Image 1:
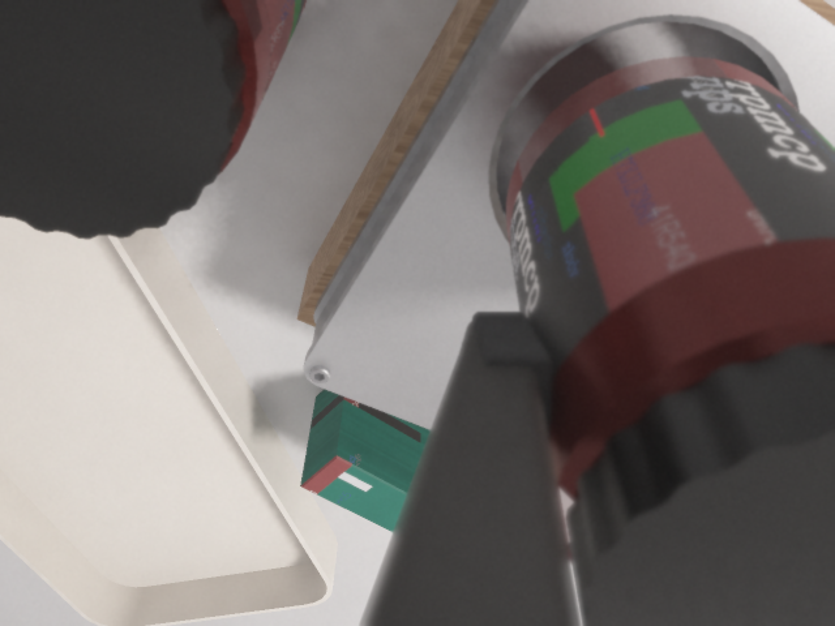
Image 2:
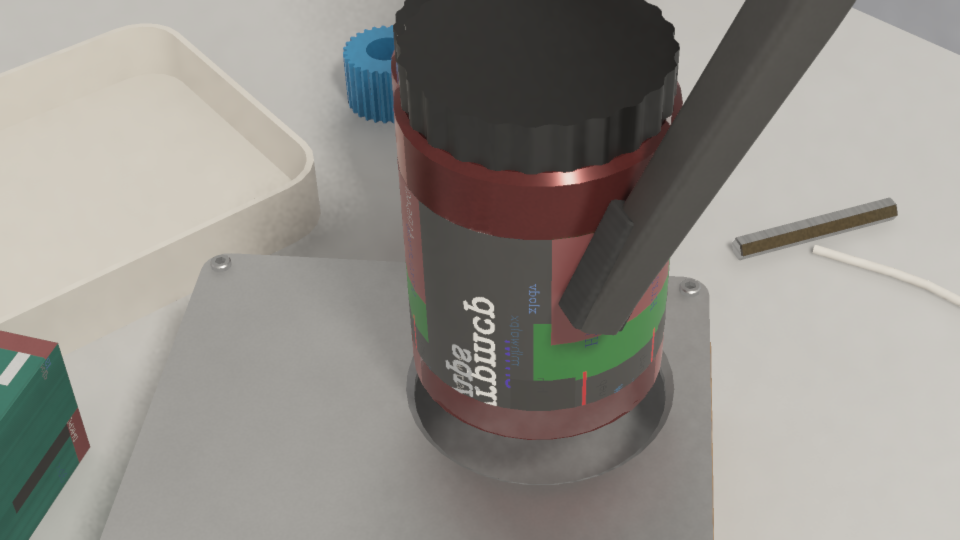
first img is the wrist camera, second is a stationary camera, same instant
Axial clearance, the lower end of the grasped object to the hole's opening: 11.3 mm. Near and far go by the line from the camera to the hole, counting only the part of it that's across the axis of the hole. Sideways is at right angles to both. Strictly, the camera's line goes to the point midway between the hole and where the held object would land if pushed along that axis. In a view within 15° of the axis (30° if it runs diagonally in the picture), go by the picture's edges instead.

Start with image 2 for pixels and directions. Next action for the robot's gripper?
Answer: It's lined up and straight, so push it straight in.
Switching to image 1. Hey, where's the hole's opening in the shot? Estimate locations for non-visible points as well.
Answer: (640, 172)
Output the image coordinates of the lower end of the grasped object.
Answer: (650, 198)
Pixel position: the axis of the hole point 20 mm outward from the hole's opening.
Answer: (661, 216)
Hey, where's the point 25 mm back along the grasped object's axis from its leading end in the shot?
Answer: (680, 262)
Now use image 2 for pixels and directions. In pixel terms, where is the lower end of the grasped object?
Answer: (537, 351)
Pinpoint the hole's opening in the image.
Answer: (539, 381)
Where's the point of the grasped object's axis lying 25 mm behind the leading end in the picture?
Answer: (537, 281)
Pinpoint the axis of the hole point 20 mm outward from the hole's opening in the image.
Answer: (539, 327)
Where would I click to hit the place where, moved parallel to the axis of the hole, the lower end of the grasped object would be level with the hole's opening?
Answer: (537, 381)
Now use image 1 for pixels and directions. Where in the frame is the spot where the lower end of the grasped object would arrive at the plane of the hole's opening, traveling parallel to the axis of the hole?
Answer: (639, 174)
